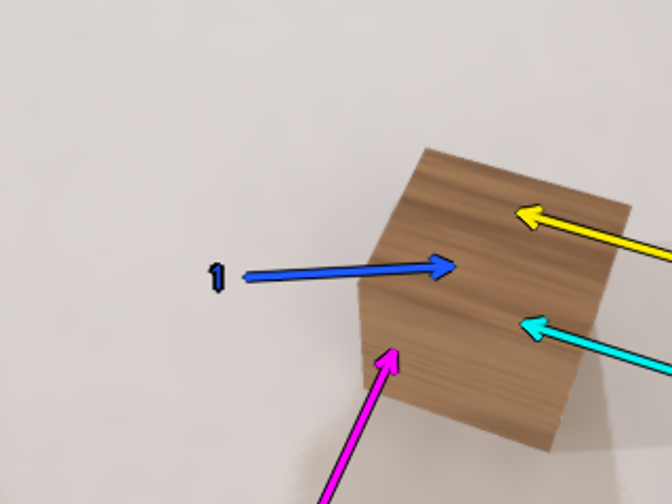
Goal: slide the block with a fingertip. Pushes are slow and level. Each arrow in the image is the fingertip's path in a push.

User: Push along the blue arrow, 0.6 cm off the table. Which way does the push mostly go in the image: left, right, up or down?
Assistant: right

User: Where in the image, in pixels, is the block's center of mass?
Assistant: [488, 303]

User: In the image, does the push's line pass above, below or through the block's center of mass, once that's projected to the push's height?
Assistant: Above it

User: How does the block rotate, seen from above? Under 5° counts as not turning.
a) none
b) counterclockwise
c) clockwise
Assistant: c
